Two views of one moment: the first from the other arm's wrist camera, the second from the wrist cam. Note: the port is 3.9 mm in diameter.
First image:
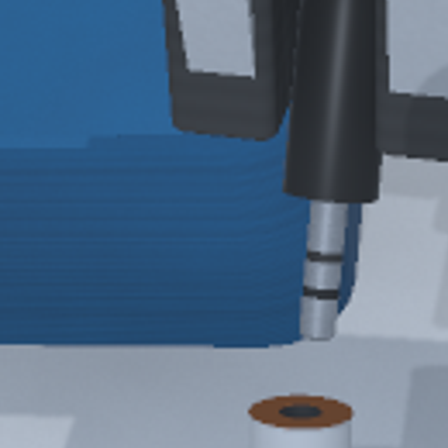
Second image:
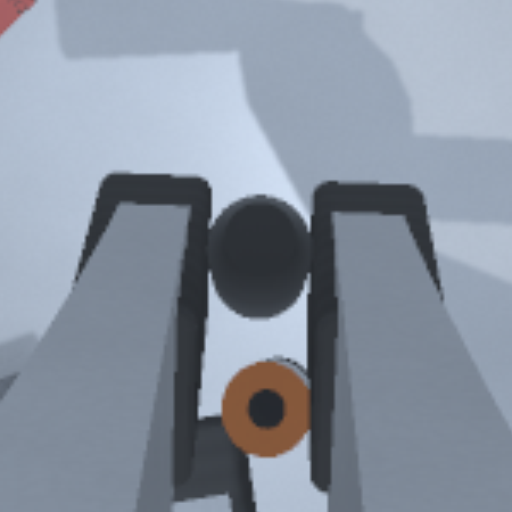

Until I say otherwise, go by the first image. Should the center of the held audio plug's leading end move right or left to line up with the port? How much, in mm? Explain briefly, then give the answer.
Leading end at (316, 338), port at (301, 412)
Gap along the axis ≈ 3.2 mm
Pushed straight in, it lands at (316, 370)
Its miss has a component of 14.3 px right
Scale that way ≈ 10.71 px/mm
Offset = 14.3 / 10.71 = 1.3 mm
Final answer: 1.3 mm left

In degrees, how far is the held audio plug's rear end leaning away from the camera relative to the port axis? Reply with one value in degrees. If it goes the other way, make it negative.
4

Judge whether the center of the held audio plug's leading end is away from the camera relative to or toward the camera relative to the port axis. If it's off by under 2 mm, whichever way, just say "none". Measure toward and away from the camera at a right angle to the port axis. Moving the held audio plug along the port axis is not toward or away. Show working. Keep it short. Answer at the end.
Leading end at (316, 338), port at (301, 412)
Gap along the axis ≈ 3.2 mm
Pushed straight in, it lands at (316, 370)
Its miss has a component of 41.3 px away from the camera
Scale that way ≈ 3.32 px/mm
Offset = 41.3 / 3.32 = 12.4 mm
Final answer: away

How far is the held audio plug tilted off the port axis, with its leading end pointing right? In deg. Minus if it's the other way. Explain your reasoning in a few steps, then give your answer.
Leading end at (316, 338)
30 mm back along its center line: (346, 28)
If it were straight, that would be at (321, 29)
The difference has a component of 24.9 px right
At about 10.62 px/mm, that's 24.9 / 10.62 = 2.3 mm
Its rear end leans asin(2.3 / 30) = 4° that way, so its leading end points left
Final answer: -4
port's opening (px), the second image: (266, 409)
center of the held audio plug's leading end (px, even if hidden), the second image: (258, 283)
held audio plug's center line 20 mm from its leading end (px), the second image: (259, 263)
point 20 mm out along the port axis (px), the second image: (254, 421)
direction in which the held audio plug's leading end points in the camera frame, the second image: [0.00, 0.35, 0.94]
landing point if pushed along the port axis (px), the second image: (260, 284)

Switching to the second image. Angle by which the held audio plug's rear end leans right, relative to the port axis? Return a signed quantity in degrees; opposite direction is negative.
4

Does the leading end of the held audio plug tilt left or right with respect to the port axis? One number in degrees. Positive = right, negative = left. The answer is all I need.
-4

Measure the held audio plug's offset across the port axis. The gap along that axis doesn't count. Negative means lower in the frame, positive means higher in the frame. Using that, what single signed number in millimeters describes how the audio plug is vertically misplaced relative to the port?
+12.5 mm
